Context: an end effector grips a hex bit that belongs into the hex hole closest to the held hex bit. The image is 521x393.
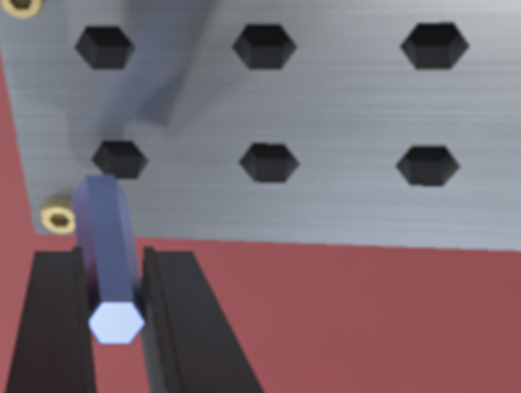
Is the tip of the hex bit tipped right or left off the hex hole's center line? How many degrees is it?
10.3° left

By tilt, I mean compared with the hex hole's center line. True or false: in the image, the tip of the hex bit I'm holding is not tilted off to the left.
False

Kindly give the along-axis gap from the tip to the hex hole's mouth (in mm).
7

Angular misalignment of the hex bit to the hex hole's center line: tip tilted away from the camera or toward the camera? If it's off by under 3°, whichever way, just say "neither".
Away

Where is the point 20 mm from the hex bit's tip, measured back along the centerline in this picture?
(108, 265)

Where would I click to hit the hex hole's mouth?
(119, 160)

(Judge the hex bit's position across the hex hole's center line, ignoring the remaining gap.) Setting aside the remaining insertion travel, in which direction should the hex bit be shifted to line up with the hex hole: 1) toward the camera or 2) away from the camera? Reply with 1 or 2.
1

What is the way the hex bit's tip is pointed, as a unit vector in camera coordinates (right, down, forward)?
[0.00, -0.45, 0.89]

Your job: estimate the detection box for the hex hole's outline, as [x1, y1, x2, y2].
[92, 140, 148, 180]

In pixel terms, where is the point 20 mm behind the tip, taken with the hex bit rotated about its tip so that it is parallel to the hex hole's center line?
(77, 288)

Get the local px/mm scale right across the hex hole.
6.4

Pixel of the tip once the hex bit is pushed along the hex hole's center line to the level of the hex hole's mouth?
(105, 166)

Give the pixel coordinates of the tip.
(98, 194)

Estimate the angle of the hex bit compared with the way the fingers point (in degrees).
0.0

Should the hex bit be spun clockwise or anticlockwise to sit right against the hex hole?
anticlockwise

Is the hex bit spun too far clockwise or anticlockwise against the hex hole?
clockwise

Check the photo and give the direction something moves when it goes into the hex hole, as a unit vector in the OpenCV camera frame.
[0.21, -0.63, 0.75]
